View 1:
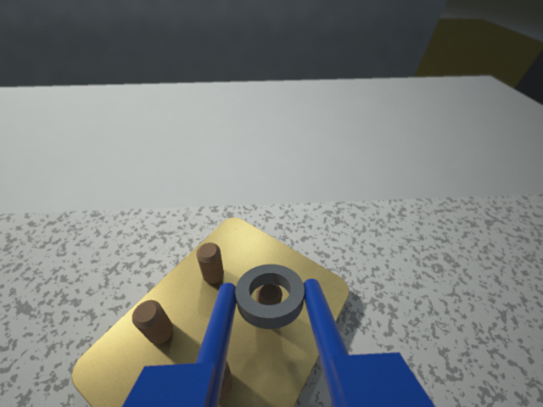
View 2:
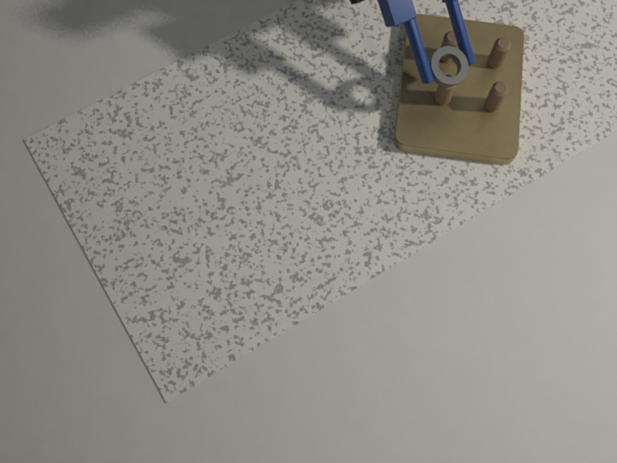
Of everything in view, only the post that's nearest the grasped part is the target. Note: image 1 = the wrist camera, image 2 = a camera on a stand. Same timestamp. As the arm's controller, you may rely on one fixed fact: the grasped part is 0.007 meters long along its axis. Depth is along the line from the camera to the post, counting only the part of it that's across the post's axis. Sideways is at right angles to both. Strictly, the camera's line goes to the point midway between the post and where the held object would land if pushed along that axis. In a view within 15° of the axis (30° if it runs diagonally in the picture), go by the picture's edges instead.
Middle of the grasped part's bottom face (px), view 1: [270, 299]
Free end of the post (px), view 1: [269, 291]
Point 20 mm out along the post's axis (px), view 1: [271, 271]
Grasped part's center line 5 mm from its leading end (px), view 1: [269, 291]
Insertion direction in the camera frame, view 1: [-0.05, 0.68, 0.73]
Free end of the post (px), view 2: [448, 80]
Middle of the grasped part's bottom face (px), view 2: [446, 68]
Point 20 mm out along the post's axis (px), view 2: [454, 66]
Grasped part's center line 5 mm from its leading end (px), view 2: [448, 66]
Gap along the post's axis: 8 mm
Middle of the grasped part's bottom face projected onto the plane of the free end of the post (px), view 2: [444, 73]
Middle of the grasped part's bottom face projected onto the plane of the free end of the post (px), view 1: [269, 306]
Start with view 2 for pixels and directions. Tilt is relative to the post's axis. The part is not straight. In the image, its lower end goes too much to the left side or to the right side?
left
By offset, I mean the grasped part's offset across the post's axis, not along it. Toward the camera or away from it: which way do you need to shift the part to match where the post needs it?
Toward
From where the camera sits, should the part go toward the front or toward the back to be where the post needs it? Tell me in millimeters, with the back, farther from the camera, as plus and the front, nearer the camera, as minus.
-5 mm
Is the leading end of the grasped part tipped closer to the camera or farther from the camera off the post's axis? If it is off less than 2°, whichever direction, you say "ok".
Farther
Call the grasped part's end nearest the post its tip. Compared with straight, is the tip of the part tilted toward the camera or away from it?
The tip is tilted 8.7° away from the camera.
